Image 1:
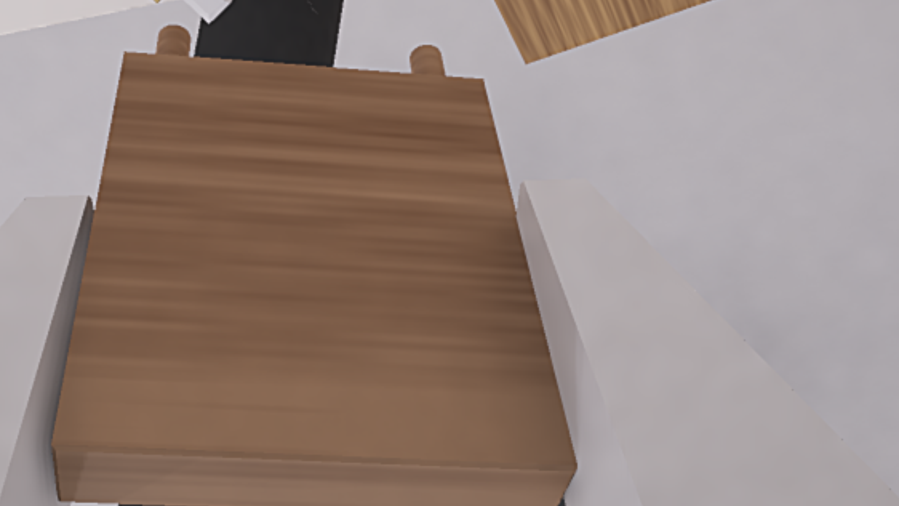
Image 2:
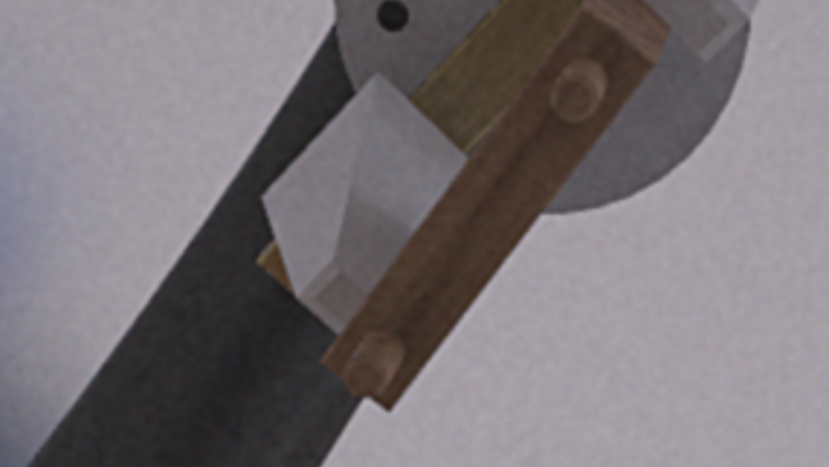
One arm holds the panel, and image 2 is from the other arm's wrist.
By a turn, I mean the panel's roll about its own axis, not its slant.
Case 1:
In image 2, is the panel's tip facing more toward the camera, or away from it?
Toward
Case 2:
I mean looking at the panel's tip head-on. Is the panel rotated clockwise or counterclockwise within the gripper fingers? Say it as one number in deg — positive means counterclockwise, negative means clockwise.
8
